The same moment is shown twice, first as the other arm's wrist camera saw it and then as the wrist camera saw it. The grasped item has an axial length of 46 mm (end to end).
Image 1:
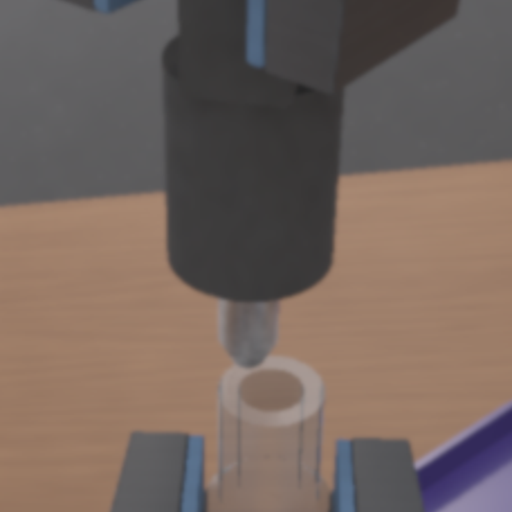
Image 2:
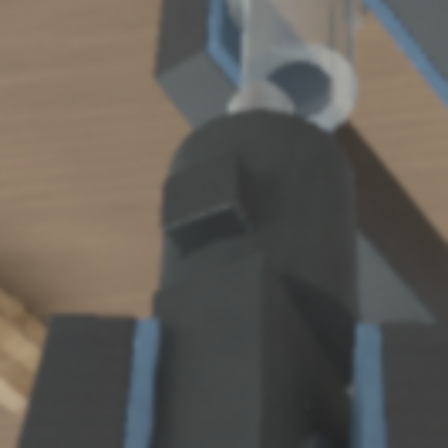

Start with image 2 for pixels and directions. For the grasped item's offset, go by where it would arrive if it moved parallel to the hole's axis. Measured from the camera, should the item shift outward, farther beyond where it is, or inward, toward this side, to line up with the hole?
Outward
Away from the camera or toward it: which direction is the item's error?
Toward the camera.
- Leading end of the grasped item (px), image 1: (248, 358)
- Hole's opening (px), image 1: (271, 389)
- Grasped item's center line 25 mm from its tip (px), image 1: (253, 99)
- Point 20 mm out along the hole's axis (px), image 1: (276, 189)
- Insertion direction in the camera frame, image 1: [-0.02, 0.84, 0.55]
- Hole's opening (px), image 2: (299, 90)
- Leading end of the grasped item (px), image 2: (261, 95)
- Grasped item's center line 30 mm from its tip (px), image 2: (257, 367)
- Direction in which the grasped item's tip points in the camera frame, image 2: [0.03, -0.56, 0.83]
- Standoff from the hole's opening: 1.6 mm
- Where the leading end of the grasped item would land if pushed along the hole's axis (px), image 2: (261, 83)
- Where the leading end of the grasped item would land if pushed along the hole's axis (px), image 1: (247, 372)
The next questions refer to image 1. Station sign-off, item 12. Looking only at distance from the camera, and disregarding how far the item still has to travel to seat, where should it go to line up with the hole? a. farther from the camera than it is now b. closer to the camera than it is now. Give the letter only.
b
